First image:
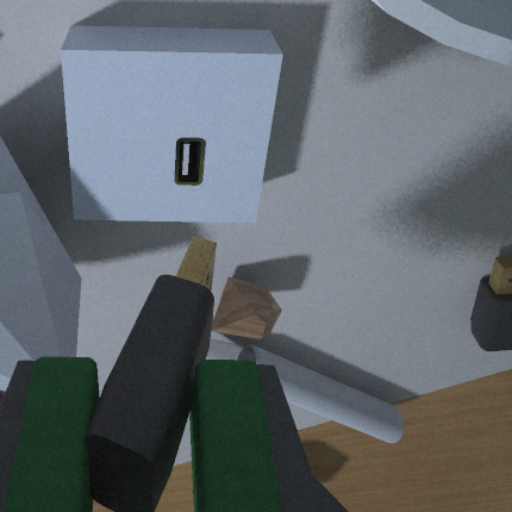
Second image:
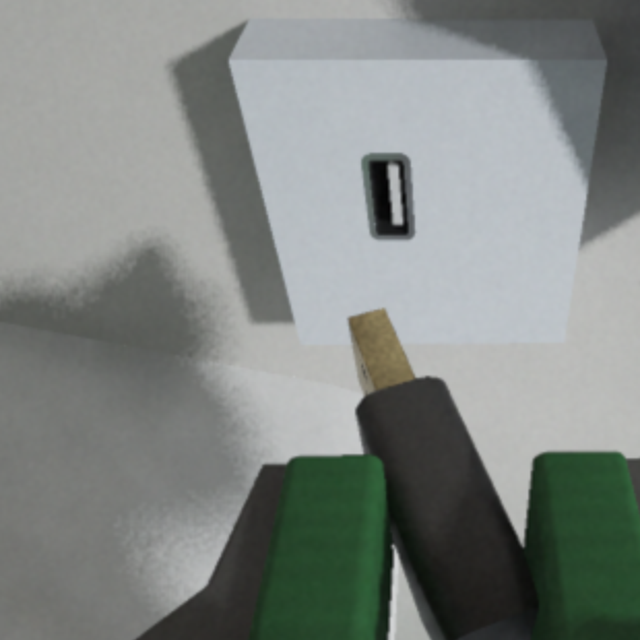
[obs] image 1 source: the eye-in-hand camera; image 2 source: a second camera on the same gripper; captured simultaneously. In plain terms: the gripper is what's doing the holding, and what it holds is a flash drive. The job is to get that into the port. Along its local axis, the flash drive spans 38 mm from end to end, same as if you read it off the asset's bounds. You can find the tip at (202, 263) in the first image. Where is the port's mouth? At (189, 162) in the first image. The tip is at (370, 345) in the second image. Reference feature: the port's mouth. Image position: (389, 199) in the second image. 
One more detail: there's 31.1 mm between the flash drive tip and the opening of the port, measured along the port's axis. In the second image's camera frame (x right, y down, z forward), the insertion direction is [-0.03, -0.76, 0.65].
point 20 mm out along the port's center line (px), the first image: (195, 222)
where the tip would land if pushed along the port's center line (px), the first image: (191, 160)

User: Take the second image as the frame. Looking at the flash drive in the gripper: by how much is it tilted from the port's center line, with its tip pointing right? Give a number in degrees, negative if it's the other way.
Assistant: -21

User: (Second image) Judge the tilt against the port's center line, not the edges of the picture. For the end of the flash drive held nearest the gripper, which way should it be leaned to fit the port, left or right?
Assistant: left
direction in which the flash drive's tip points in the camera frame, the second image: [-0.37, -0.77, 0.52]

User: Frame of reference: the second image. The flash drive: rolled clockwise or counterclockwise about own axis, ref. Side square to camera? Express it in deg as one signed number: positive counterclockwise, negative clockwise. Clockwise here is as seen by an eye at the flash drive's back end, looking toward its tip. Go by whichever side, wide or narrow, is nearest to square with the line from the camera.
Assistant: -9
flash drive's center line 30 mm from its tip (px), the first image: (143, 416)

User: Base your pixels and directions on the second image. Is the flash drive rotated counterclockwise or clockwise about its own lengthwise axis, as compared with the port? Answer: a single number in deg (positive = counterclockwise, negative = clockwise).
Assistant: 0
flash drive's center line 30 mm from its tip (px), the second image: (461, 567)
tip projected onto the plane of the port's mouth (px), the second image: (386, 201)

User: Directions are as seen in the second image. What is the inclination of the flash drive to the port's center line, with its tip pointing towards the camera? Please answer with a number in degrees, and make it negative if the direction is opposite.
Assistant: 2

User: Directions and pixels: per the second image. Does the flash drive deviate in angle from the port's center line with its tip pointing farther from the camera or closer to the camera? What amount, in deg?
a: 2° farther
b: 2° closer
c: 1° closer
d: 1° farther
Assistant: b
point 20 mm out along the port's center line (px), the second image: (380, 283)
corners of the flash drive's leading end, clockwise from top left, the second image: (346, 315), (384, 305), (392, 371), (358, 381)
